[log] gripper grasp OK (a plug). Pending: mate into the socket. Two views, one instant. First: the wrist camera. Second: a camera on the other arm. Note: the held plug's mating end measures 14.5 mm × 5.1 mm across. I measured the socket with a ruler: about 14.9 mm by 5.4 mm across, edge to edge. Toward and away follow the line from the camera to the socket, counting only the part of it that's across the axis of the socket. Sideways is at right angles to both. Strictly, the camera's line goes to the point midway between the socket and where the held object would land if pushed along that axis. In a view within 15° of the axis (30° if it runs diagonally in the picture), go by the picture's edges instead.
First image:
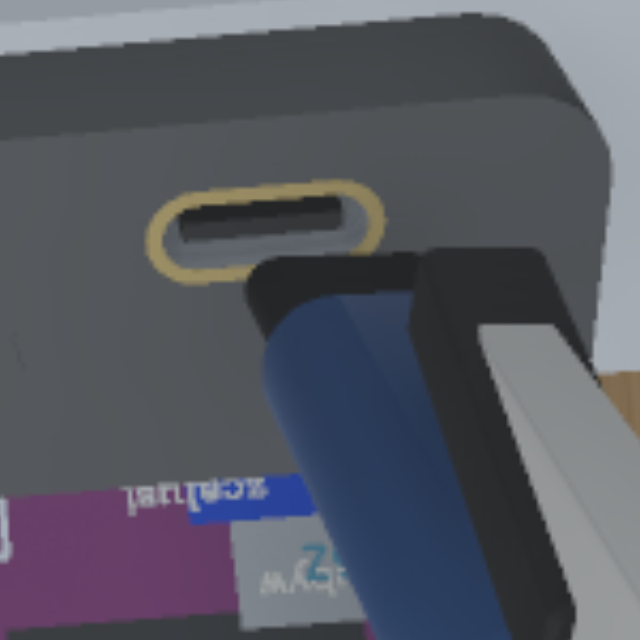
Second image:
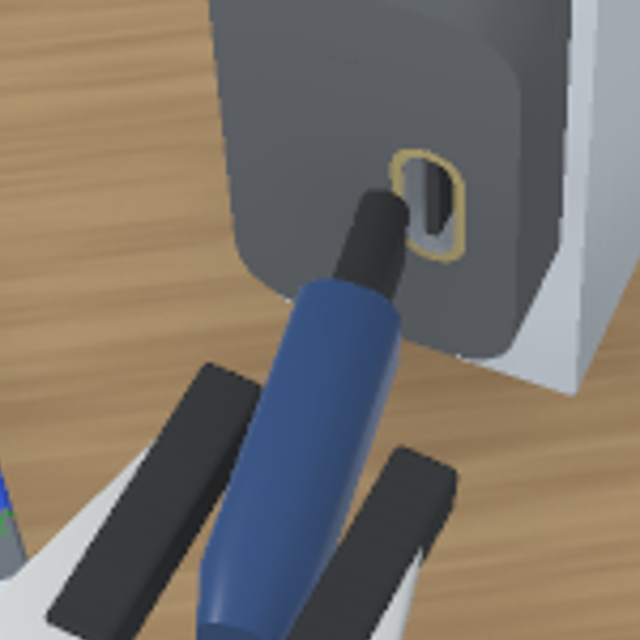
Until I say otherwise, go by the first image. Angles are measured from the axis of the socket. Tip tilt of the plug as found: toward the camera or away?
As found, the tip is tilted 6° away from the camera.

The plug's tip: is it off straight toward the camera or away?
Away, by 6°.

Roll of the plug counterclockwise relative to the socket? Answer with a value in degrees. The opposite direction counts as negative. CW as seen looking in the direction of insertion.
-5

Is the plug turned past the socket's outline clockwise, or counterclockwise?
clockwise

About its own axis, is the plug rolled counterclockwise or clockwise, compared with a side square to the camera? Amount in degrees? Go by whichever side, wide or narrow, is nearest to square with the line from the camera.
31° clockwise

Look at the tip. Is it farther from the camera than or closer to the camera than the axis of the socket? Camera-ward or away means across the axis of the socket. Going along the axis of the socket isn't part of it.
farther

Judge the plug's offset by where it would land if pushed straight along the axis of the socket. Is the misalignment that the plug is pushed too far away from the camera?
Yes

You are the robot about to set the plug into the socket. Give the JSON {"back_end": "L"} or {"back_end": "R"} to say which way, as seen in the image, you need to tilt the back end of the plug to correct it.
{"back_end": "L"}

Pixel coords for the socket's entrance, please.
(265, 232)

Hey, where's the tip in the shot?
(342, 284)

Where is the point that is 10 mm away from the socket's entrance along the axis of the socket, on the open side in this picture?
(291, 307)

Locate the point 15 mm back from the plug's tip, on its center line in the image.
(397, 380)

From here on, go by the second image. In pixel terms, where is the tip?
(383, 230)

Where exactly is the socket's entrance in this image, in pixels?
(428, 206)

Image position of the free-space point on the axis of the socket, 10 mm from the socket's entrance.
(388, 282)

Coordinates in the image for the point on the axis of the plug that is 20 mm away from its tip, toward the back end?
(326, 394)

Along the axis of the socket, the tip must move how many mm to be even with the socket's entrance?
1 mm

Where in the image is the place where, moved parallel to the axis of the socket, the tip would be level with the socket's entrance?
(386, 225)

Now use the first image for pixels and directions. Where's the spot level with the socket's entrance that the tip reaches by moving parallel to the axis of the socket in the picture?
(340, 280)

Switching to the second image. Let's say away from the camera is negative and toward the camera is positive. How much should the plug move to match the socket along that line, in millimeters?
+7 mm
